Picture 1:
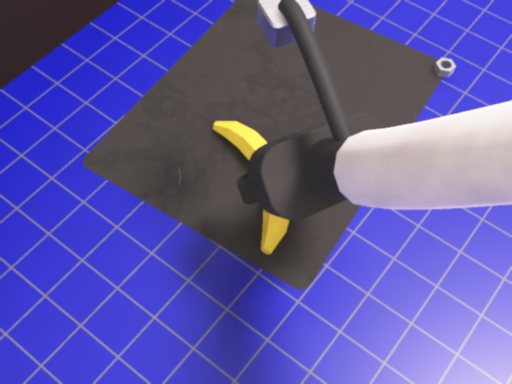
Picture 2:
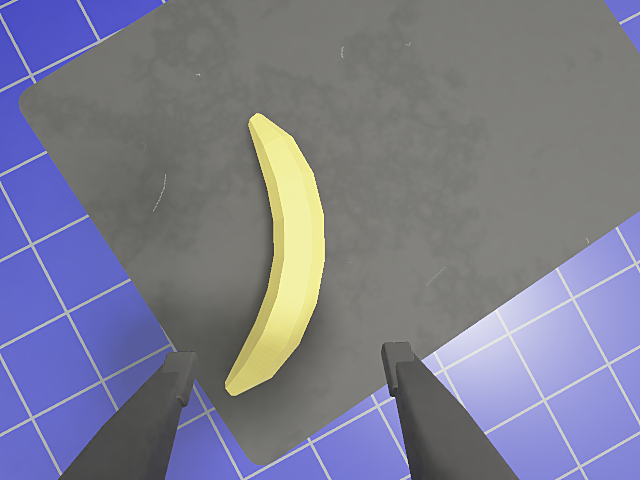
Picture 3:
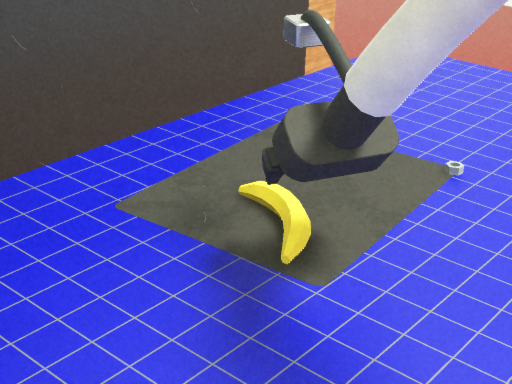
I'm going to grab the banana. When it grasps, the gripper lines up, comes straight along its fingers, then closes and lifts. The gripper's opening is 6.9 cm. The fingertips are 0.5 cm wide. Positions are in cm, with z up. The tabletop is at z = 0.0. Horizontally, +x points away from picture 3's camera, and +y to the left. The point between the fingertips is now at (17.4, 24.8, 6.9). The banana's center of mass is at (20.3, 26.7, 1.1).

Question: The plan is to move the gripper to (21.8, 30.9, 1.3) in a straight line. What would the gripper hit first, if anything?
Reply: The banana
